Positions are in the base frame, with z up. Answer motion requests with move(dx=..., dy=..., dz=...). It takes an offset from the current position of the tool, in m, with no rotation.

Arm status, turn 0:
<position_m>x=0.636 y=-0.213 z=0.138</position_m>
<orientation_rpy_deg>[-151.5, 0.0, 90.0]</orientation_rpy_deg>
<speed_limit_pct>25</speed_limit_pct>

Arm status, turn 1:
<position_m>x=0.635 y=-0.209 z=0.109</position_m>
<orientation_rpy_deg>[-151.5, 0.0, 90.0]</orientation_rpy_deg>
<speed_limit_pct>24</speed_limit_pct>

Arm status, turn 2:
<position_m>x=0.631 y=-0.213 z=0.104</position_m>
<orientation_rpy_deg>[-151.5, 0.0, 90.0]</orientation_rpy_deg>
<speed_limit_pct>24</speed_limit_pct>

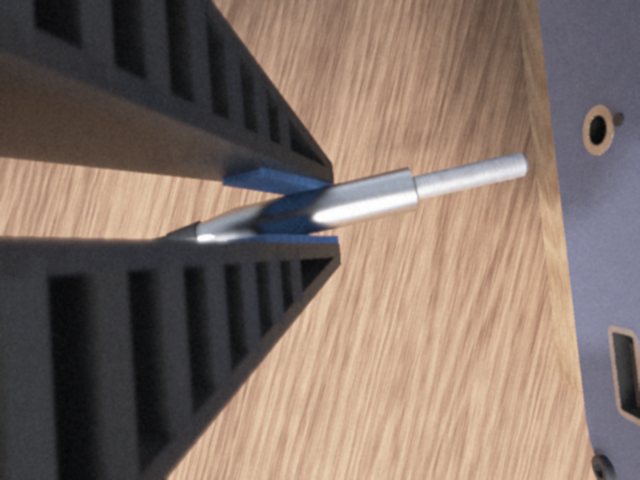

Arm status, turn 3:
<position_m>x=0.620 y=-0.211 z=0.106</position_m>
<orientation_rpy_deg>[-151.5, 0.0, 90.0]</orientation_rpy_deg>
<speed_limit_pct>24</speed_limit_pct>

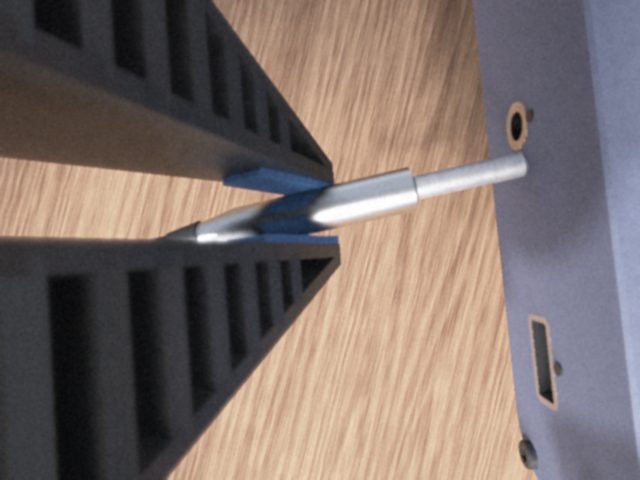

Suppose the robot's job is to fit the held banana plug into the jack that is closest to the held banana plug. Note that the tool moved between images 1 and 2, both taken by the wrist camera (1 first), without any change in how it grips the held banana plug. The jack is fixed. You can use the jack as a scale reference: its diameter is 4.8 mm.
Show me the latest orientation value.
[-151.5, 0.0, 90.0]

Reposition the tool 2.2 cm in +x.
move(dx=0.022, dy=0.000, dz=0.000)

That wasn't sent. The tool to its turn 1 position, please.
move(dx=0.015, dy=0.002, dz=0.003)
